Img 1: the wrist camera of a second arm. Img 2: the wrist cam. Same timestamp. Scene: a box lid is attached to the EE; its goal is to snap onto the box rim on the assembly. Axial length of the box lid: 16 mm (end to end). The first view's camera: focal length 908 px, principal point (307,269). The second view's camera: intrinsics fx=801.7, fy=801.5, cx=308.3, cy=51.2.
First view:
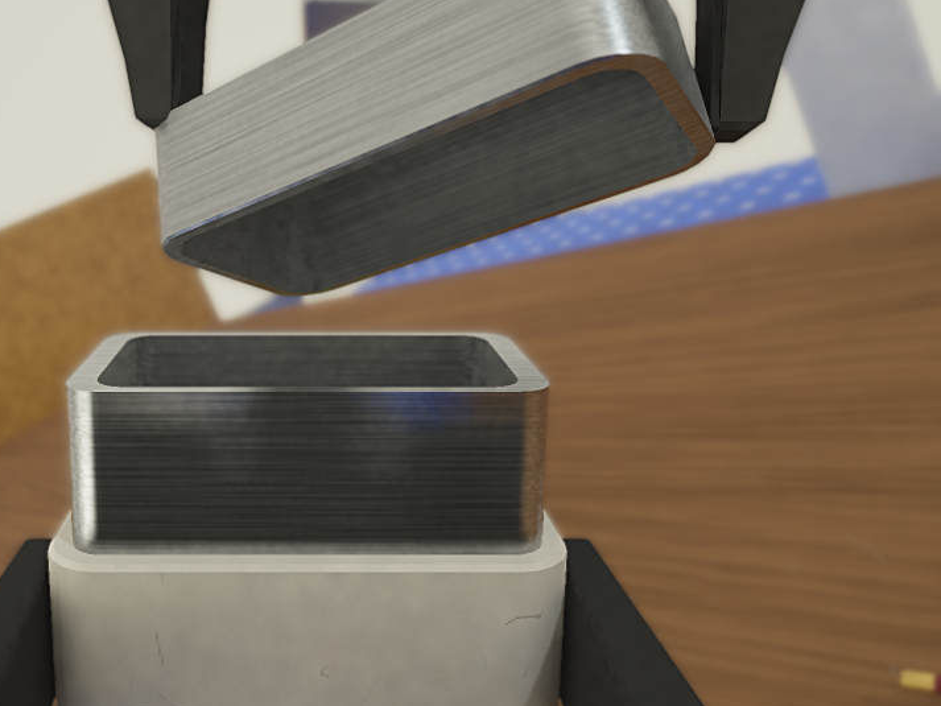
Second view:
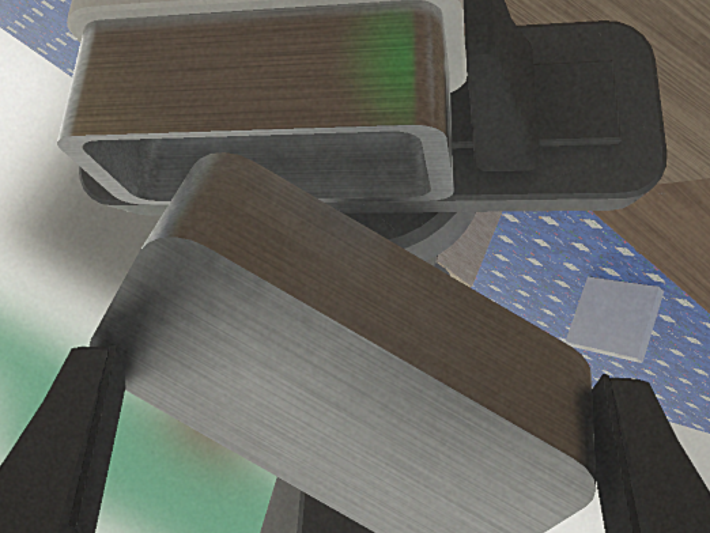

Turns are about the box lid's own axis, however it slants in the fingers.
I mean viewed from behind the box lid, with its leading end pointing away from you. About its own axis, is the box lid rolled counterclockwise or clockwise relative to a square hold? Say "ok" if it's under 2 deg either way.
clockwise

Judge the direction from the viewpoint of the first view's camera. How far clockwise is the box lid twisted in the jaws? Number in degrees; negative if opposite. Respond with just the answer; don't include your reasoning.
-25
